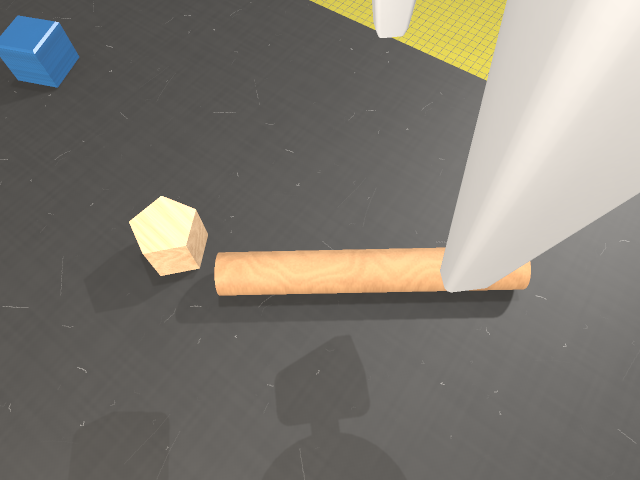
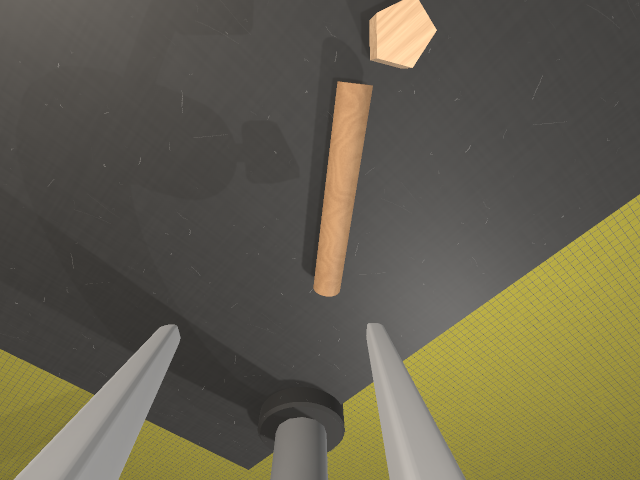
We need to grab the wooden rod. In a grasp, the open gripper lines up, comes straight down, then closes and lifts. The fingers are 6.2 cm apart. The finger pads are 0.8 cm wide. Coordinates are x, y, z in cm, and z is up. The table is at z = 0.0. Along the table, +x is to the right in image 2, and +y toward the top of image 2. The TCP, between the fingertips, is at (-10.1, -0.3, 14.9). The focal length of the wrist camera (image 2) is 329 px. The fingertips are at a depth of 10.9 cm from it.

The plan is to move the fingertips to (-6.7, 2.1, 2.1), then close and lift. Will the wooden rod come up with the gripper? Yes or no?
No

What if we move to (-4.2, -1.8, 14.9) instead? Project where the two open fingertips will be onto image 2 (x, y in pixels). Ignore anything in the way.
(355, 363) and (531, 362)

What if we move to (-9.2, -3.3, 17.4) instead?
(196, 466) and (402, 463)

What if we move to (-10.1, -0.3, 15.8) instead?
(167, 353) and (370, 351)

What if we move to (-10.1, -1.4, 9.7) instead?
(223, 274) and (350, 272)

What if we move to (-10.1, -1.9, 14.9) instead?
(187, 366) and (363, 365)

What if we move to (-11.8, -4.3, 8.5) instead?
(205, 307) and (317, 306)

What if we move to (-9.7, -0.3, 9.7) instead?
(230, 255) and (362, 254)

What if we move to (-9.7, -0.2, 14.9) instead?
(192, 328) and (381, 327)
